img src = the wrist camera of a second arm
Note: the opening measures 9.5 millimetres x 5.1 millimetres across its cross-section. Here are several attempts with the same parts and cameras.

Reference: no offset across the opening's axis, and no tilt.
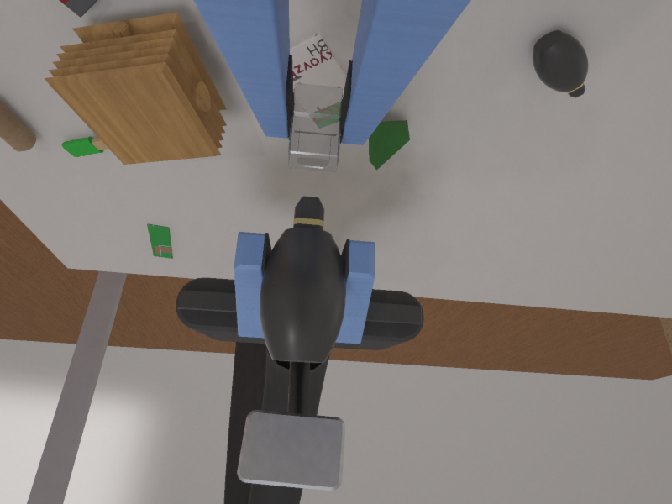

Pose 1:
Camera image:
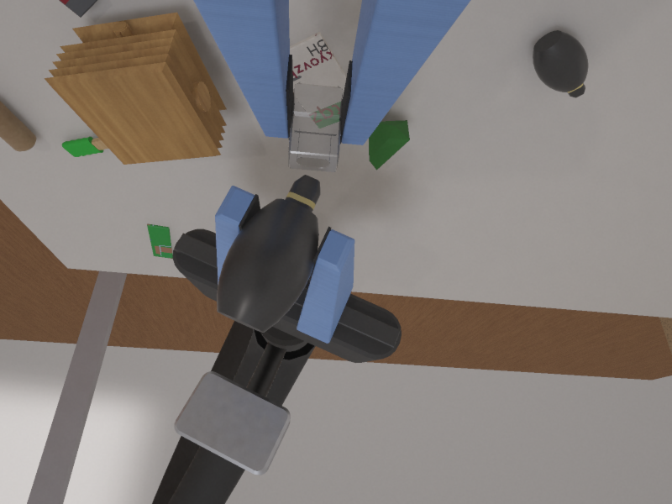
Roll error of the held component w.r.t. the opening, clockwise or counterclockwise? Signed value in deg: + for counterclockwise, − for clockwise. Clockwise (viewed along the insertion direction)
-1
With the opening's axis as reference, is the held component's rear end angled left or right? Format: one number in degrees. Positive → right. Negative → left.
-20
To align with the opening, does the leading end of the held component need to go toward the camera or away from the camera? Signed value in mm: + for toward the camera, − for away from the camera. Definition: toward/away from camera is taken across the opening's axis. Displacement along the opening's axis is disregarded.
0
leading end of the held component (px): [311, 179]
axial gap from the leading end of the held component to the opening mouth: 5 mm

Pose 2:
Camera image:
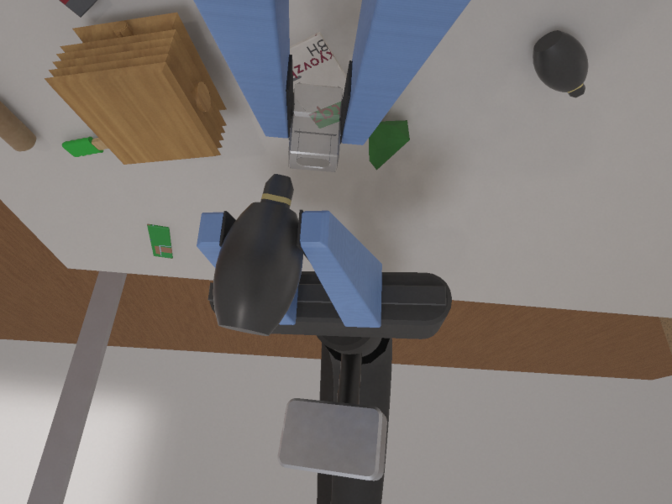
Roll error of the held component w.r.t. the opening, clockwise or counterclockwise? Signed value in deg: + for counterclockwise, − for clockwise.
-1
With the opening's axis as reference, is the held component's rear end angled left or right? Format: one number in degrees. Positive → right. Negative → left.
-8
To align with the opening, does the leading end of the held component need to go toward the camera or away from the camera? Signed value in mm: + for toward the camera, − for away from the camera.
1
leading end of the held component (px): [282, 176]
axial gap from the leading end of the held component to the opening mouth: 5 mm

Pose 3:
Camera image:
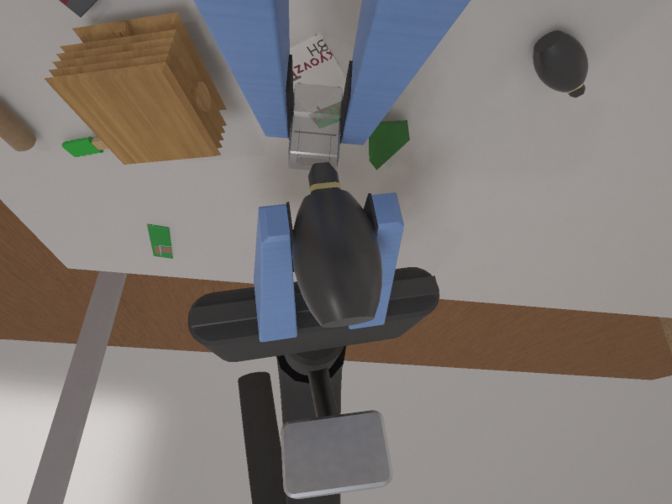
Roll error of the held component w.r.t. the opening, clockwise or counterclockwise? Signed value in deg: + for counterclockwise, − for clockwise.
0
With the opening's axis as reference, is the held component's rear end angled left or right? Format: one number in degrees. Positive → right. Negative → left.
12
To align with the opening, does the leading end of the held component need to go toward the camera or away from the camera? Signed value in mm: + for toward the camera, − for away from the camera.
-4
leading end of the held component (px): [321, 165]
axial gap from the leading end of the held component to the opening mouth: 3 mm

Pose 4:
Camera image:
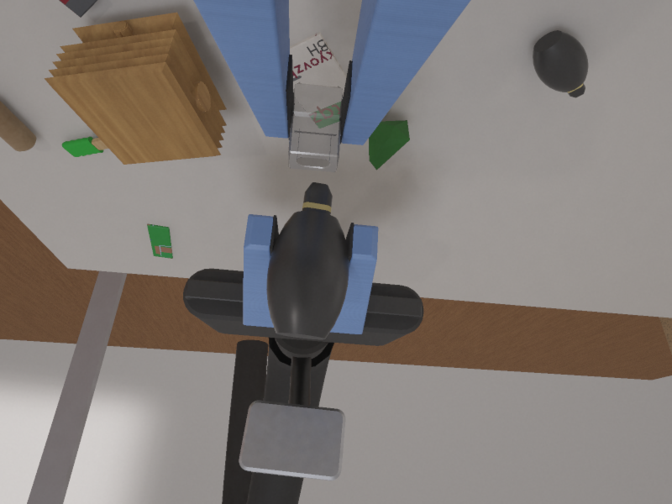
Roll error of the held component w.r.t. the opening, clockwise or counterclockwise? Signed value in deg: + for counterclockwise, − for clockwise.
-5
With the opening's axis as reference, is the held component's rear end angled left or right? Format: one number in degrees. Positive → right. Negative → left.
-3
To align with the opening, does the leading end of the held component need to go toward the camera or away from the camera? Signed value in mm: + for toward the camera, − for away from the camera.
4
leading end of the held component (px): [319, 184]
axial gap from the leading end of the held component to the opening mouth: 5 mm
